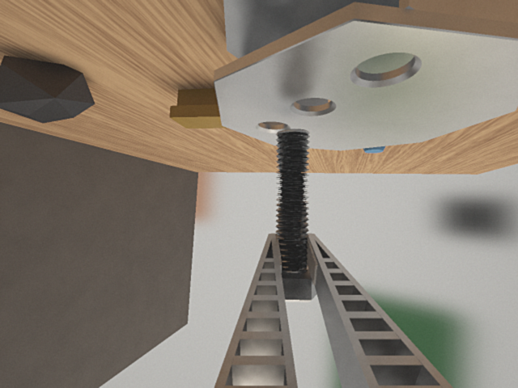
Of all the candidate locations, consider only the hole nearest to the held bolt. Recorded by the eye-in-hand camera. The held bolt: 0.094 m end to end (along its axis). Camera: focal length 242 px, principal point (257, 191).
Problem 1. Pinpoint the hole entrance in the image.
(312, 107)

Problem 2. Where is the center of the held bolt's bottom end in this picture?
(292, 132)

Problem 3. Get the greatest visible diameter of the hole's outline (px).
39 px

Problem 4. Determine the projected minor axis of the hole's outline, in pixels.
15 px

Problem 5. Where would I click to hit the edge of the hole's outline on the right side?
(332, 107)

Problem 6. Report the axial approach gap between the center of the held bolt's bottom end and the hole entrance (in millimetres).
12.0 mm

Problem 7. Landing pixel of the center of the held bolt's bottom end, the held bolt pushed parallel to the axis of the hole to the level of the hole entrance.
(293, 112)

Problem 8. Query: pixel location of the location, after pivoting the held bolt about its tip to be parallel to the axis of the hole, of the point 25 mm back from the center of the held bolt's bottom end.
(290, 174)

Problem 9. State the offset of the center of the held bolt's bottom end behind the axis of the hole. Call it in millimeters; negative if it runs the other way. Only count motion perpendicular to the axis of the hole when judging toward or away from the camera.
6.6

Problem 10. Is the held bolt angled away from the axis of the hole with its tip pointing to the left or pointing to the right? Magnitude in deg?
left, 2°

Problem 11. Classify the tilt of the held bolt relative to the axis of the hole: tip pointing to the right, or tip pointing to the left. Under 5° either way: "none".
none

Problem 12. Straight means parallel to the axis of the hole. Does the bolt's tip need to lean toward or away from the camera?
It needs to lean away from the camera.

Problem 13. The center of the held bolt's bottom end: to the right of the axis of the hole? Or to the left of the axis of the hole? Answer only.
left

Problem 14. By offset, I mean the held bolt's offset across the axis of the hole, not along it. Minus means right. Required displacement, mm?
-10.4 mm
